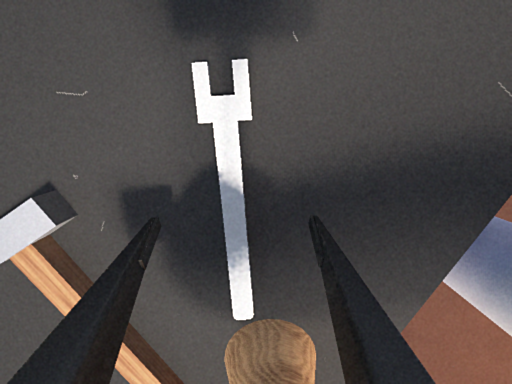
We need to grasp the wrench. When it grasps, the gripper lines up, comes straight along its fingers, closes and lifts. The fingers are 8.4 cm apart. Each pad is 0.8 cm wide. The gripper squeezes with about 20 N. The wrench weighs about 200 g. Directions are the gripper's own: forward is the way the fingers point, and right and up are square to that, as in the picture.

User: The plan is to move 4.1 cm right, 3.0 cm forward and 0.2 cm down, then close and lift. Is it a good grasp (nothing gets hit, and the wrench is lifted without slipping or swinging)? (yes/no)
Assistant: no

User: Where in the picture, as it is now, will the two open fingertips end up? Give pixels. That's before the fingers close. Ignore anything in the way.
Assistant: [235, 190] and [362, 188]
